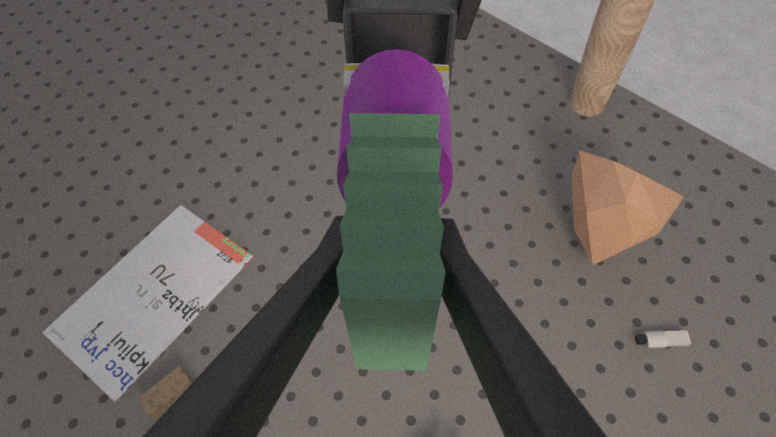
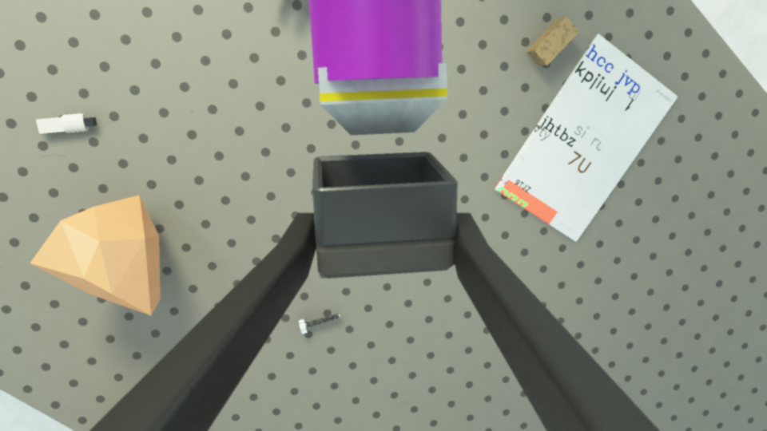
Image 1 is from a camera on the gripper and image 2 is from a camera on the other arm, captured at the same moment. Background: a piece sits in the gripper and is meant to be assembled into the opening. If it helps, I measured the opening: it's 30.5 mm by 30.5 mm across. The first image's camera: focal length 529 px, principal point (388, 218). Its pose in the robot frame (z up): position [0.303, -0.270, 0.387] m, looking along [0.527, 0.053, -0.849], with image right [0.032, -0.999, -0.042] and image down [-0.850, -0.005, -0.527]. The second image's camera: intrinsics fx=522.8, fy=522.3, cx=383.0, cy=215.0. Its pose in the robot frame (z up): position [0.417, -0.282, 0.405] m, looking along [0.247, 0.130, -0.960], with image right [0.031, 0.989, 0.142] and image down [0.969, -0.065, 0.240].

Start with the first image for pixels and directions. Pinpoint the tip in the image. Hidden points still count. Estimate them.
(396, 81)

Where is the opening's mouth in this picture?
(399, 58)

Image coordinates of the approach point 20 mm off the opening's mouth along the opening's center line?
(397, 98)

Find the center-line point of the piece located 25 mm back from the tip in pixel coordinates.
(395, 143)

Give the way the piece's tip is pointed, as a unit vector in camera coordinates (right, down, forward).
[0.03, -0.86, 0.51]

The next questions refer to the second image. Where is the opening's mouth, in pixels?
(379, 167)

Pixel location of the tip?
(379, 131)

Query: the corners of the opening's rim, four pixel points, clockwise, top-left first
(321, 157), (424, 153), (448, 180), (322, 186)

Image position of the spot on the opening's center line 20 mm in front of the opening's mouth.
(377, 91)

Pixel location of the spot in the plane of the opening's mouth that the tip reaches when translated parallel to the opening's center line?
(380, 165)

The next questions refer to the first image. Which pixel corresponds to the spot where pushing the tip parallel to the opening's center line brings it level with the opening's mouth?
(397, 63)

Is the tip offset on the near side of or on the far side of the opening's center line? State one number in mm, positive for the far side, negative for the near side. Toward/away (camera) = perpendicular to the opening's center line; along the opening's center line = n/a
2

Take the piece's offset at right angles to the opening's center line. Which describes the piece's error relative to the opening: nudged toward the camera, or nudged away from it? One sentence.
It's nudged away from the camera.

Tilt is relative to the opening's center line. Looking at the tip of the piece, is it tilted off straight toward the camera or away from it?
Toward

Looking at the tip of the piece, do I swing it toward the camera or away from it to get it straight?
Away
